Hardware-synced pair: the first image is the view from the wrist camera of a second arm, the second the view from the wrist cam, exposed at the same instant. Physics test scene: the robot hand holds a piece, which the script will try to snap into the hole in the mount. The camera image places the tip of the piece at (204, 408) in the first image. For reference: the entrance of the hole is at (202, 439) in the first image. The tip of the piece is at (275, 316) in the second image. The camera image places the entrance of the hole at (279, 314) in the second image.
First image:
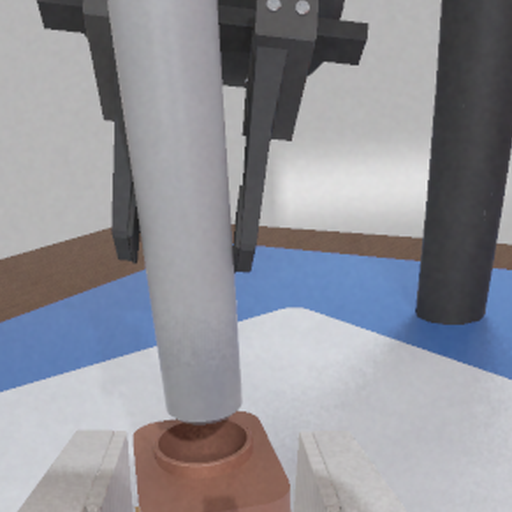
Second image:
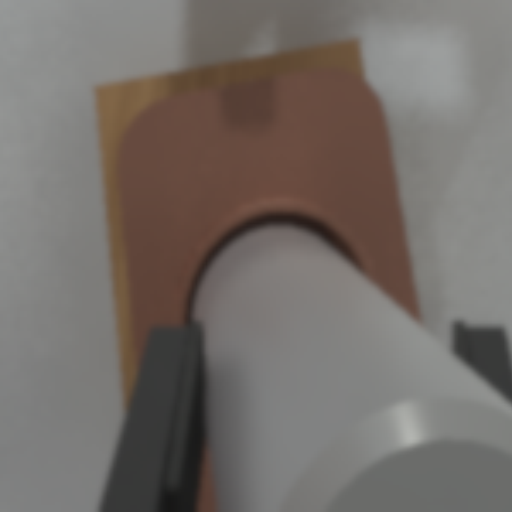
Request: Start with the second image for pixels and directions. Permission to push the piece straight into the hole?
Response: No. Move the piece 2.0 mm right. Then guide it straight in.
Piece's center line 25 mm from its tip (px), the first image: (197, 339)
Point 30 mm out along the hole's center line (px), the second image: (299, 352)
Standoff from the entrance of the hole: 12.9 mm
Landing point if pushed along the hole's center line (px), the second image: (267, 302)
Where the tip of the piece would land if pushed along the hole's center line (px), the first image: (208, 441)
